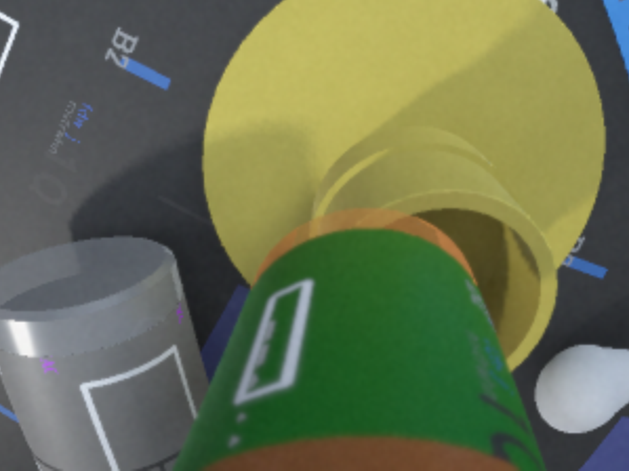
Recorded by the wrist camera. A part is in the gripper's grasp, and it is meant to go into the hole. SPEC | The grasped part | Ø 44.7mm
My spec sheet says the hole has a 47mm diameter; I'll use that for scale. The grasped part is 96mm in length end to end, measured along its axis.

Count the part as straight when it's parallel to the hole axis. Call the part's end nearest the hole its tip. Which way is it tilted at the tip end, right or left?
right
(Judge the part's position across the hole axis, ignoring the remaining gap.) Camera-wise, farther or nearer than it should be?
Nearer
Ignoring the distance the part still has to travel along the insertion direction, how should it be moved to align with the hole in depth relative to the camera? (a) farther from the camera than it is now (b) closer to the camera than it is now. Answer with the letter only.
a
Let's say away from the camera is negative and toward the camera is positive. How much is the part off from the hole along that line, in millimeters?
+9 mm
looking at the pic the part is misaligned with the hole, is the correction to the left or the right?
to the right
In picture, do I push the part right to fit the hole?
Yes
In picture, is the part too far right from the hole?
No
